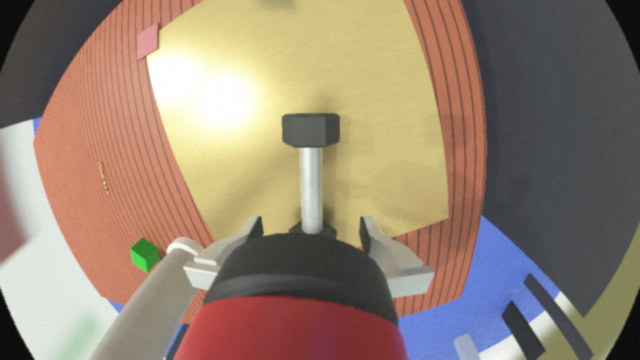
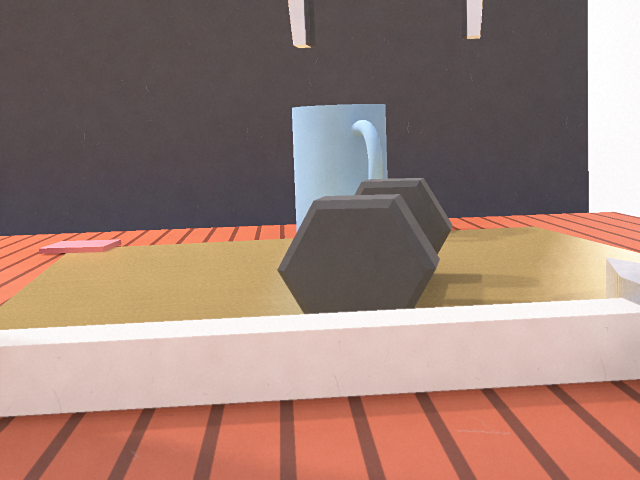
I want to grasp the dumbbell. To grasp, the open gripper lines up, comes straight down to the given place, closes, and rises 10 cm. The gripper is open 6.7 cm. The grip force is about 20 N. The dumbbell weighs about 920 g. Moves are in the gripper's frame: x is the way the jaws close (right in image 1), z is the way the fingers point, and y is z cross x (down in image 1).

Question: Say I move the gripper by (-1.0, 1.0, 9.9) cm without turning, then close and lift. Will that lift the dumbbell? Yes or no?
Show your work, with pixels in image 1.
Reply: Open fingertips: (278, 187) and (336, 186)
Their height above the table: 1.6 cm
Way in: clear.
The fingers overlap it by 2.1 cm from their tips.
Width at the pads: 2.3 cm
Once gripped, the pads press on it head-on.
Weight: about 920 g
Center of mass: (311, 189), 0.1 cm horizontally from the middle of where it's gripped
The pads can hold that.
Answer: Yes

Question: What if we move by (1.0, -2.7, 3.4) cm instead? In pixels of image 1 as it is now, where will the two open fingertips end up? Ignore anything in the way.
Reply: (282, 172) and (367, 172)

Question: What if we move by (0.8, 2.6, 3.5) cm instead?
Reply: (285, 229) and (360, 229)

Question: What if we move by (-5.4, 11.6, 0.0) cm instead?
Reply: (234, 311) and (295, 318)

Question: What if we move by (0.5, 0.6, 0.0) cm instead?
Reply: (271, 231) and (366, 231)
